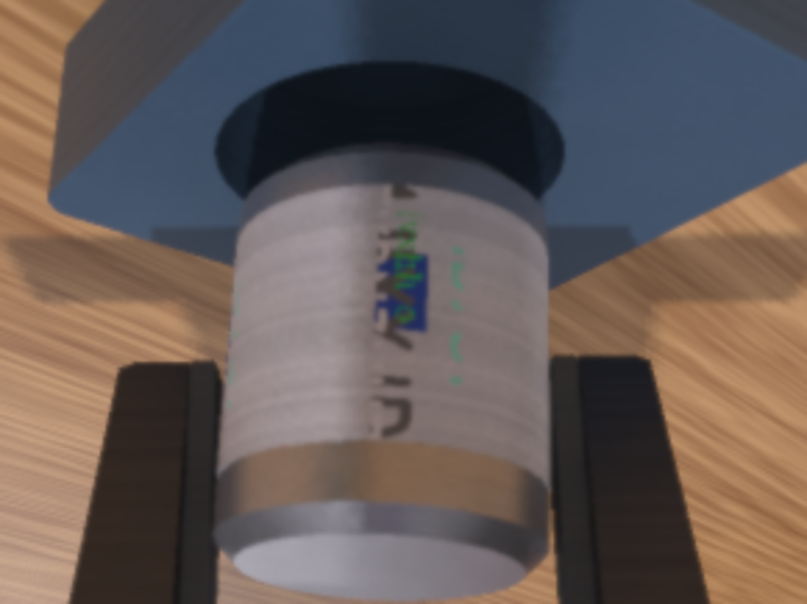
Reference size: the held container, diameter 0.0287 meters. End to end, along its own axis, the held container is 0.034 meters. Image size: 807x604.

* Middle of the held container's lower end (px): x=393, y=211
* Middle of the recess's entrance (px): x=389, y=162
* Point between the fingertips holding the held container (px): x=383, y=369
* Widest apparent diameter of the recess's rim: 349 px
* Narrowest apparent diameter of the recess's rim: 180 px
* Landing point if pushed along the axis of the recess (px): x=393, y=191
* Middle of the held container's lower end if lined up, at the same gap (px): x=388, y=182

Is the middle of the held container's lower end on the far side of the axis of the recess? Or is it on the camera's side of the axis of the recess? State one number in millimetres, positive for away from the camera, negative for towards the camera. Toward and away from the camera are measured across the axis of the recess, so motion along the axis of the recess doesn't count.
+5.5

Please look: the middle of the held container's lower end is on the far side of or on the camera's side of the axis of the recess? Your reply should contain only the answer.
Far side

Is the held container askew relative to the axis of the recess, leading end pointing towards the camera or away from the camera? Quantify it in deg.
1 degree towards

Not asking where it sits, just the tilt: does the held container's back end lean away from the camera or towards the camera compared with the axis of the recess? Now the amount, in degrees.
1 degree away

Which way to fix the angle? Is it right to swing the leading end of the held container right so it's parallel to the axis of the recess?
No

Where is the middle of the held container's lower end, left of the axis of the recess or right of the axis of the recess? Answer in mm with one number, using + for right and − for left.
+0.4

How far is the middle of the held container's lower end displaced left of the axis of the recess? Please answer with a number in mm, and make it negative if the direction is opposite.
-0.4
